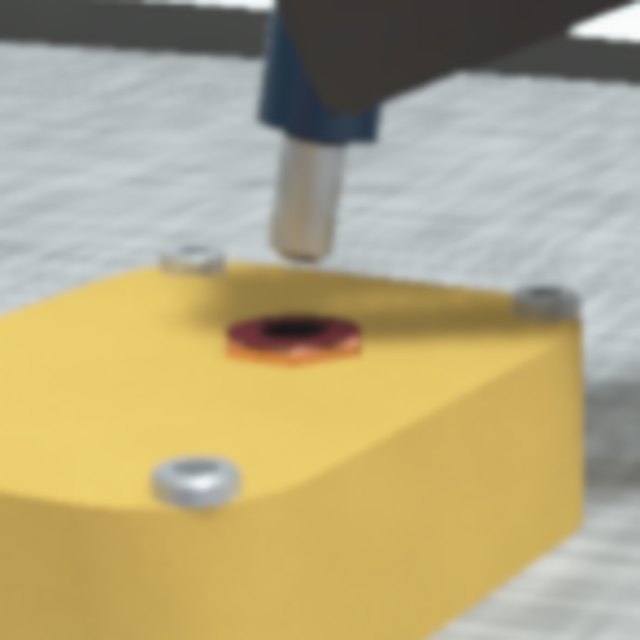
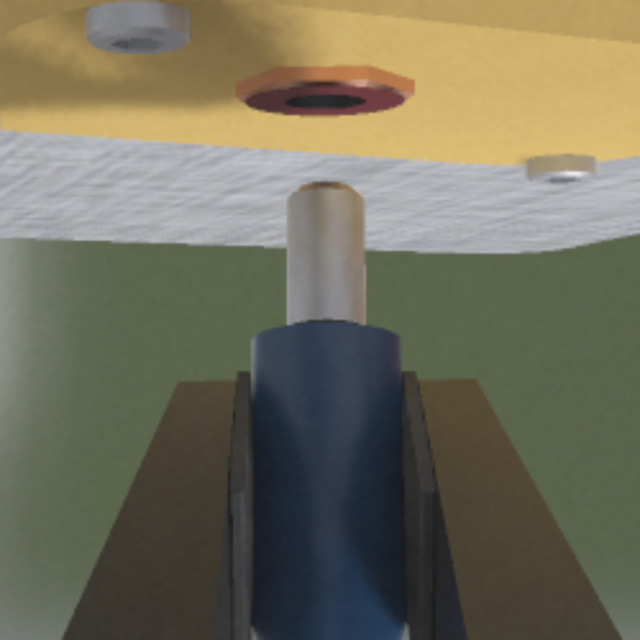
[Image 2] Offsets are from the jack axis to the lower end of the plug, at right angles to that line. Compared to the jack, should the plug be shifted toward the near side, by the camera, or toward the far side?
Toward the far side, 0.6 mm.

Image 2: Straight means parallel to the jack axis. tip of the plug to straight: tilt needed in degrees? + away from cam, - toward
-11°
